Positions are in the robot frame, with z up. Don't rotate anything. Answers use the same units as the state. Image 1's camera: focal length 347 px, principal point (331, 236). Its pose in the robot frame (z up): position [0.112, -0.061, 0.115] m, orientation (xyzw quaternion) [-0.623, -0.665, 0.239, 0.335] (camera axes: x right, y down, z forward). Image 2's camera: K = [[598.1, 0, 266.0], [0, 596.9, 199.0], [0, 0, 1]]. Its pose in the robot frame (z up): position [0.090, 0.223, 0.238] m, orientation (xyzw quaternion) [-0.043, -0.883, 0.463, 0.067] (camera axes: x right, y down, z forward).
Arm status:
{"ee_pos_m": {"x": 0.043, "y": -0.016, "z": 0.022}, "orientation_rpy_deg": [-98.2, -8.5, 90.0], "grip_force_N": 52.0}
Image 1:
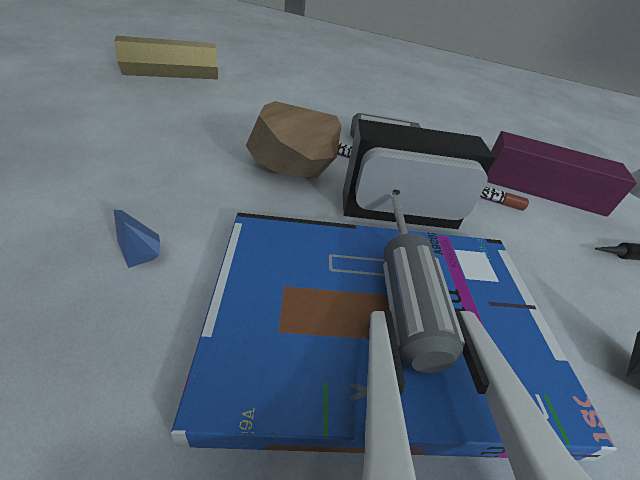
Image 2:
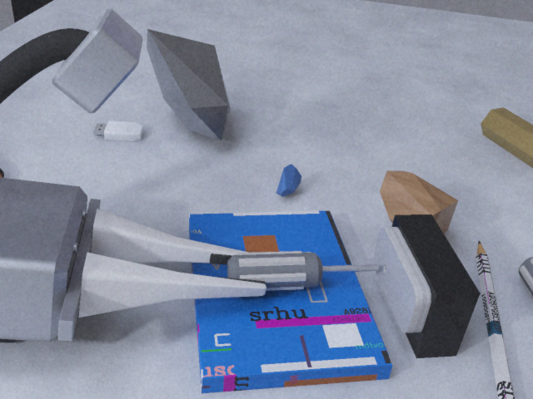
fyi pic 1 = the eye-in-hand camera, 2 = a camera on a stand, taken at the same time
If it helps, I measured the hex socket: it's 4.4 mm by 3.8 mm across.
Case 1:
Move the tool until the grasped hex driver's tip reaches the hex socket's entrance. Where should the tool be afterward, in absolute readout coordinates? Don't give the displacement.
{"x": 0.039, "y": -0.015, "z": 0.022}
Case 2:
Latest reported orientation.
[-98.2, -8.5, 90.0]
